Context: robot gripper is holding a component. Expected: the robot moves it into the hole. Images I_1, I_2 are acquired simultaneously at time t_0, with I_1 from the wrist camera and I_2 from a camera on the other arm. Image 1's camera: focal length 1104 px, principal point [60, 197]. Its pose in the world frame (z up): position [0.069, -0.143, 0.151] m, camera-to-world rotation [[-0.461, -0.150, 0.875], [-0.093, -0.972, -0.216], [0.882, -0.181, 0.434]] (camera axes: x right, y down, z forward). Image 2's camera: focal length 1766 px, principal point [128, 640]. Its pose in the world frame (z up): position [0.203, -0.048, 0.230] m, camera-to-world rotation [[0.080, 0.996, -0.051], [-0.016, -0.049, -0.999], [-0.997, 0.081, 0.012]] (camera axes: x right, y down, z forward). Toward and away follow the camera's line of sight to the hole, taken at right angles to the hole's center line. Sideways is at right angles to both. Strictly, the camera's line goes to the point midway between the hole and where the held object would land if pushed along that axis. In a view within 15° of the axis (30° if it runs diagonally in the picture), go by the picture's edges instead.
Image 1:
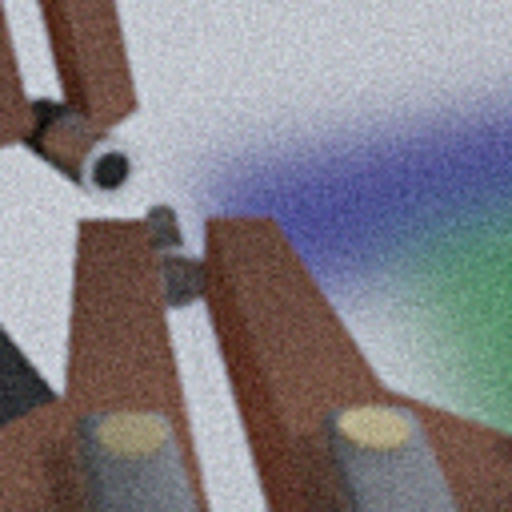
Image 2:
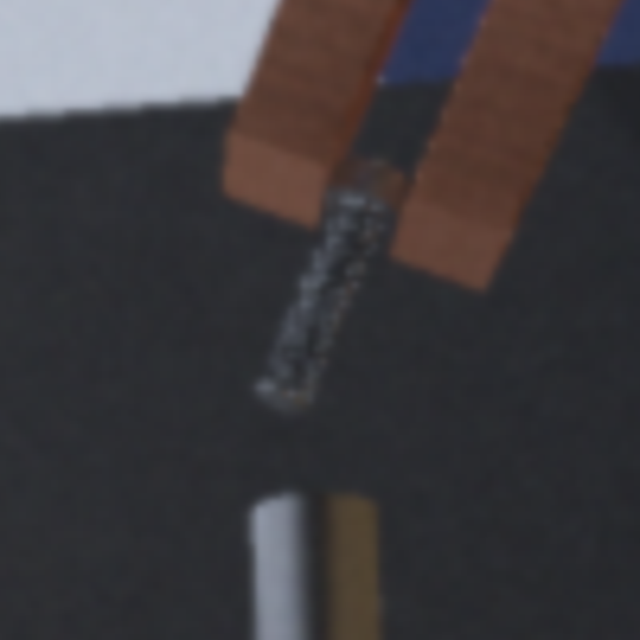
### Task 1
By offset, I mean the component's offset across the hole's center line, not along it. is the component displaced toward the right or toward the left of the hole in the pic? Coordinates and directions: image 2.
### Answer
toward the left
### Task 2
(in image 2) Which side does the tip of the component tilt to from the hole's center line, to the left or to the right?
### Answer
Left
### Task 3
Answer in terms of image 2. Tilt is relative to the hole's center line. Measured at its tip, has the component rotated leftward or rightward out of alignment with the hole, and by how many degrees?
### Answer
Leftward, 22.8°
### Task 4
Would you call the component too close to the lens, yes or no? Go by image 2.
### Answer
No
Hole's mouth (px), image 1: [111, 171]
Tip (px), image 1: [160, 217]
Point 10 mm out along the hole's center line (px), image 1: [148, 196]
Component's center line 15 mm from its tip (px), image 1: [174, 269]
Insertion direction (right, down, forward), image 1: [-0.40, -0.31, 0.86]
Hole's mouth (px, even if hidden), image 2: [314, 511]
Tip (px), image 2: [280, 401]
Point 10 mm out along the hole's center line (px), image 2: [311, 375]
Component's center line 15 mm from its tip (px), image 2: [356, 224]
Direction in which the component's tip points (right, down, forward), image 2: [-0.39, 0.90, -0.19]
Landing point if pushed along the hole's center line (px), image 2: [283, 524]
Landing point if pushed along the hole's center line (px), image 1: [126, 193]
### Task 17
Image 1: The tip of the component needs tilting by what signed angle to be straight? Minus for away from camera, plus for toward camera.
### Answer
+17.9°
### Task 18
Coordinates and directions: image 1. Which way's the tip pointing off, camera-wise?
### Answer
Away from the camera.
